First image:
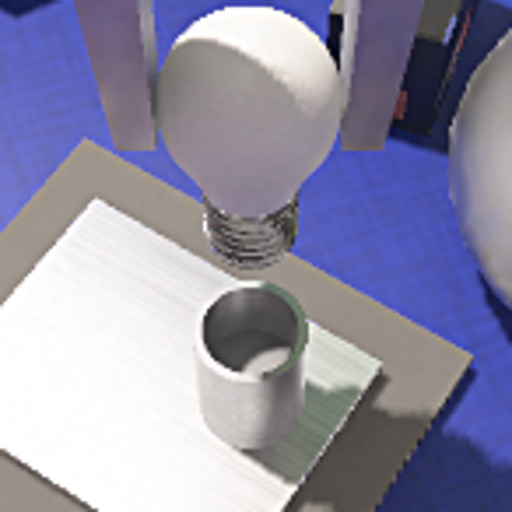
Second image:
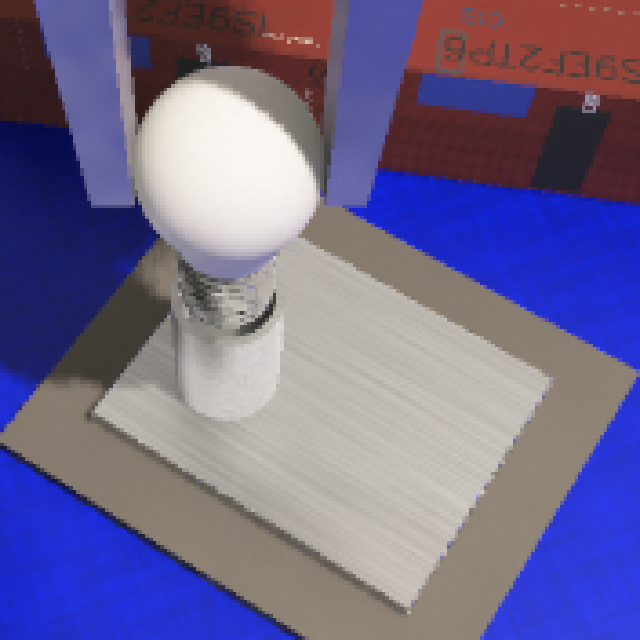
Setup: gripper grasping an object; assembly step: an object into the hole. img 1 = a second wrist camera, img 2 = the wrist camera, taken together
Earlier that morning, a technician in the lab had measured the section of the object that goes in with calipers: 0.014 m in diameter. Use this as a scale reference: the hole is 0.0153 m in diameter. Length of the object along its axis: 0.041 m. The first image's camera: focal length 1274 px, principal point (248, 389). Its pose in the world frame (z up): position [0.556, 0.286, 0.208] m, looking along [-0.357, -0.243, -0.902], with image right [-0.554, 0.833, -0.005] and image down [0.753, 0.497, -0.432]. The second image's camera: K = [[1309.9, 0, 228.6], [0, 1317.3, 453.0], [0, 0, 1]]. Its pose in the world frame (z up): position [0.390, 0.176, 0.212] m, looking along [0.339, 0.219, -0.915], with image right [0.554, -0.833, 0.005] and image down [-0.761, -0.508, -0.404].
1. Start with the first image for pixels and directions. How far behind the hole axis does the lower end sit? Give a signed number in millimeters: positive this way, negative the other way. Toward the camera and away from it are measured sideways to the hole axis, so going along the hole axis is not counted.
8.0
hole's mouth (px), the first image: (250, 330)
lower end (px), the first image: (251, 231)
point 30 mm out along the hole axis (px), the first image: (249, 224)
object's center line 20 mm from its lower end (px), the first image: (249, 148)
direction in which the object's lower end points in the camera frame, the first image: [0.01, 0.45, 0.90]
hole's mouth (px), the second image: (227, 295)
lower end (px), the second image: (226, 287)
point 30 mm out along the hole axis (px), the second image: (228, 181)
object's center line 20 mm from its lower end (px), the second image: (228, 208)
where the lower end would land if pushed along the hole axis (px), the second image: (226, 340)
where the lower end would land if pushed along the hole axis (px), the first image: (251, 285)
